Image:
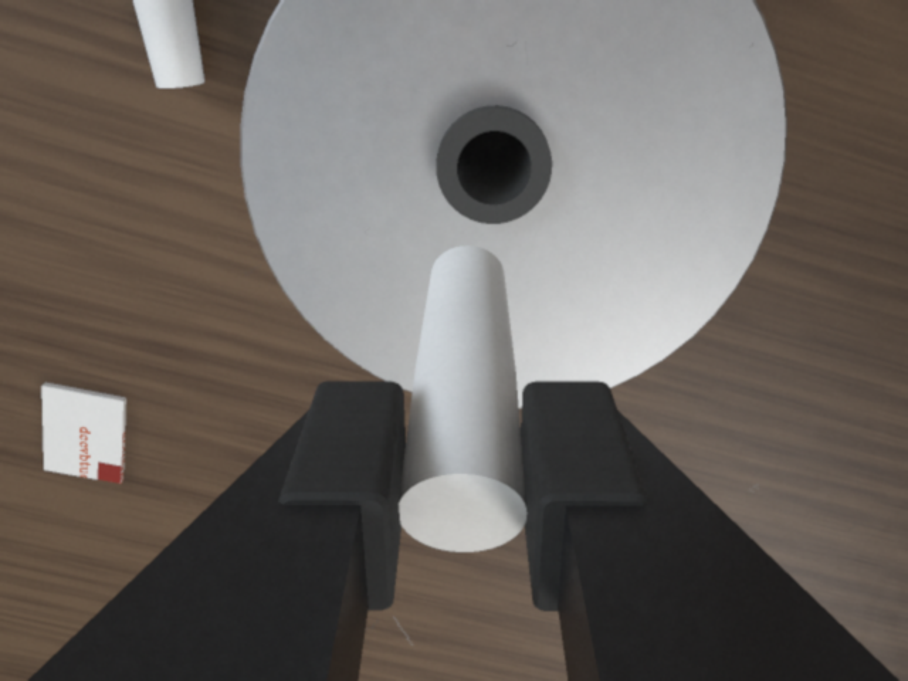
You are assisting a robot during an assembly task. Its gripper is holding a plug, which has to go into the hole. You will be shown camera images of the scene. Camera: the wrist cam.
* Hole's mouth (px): [494, 168]
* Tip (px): [467, 276]
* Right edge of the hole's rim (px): [531, 165]
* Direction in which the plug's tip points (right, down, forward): [0.03, -0.66, 0.75]
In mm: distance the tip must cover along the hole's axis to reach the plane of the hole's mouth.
Can't tell exactly from nearly end-on: roughly 25 to 40 mm. A side view would settle it.
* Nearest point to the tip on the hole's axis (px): [502, 223]
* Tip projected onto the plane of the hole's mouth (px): [466, 212]
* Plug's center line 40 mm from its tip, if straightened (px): [469, 423]
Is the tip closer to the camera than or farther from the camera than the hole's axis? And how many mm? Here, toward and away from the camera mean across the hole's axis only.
Farther, 7.9 mm
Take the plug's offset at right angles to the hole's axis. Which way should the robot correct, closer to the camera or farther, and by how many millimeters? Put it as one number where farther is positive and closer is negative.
-7.9 mm
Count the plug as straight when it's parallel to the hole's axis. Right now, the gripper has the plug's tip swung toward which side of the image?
Right
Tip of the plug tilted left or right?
Right
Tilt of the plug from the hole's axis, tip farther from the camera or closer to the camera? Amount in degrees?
Closer, 14°
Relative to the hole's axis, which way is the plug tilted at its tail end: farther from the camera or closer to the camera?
Farther
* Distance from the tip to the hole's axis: 9.7 mm
